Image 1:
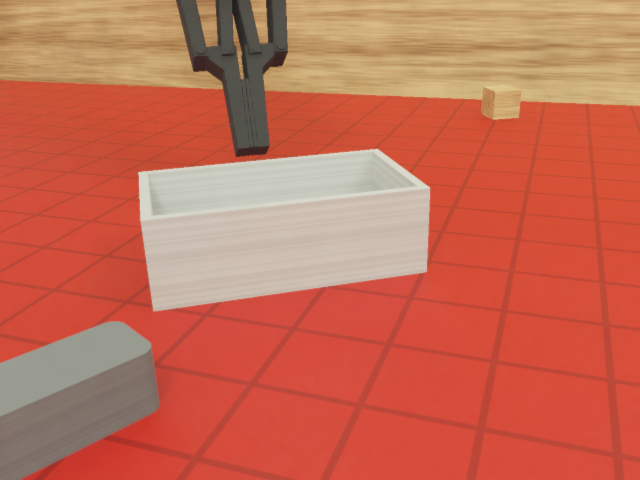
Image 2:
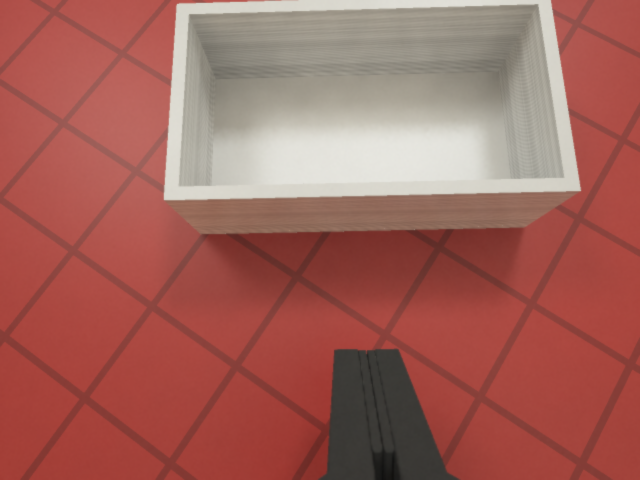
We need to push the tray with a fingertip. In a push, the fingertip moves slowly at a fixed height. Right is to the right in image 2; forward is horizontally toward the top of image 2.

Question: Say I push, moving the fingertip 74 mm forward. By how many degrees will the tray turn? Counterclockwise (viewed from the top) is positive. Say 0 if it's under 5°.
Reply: 0

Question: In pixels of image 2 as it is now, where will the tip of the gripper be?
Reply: (361, 134)

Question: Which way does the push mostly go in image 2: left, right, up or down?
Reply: up
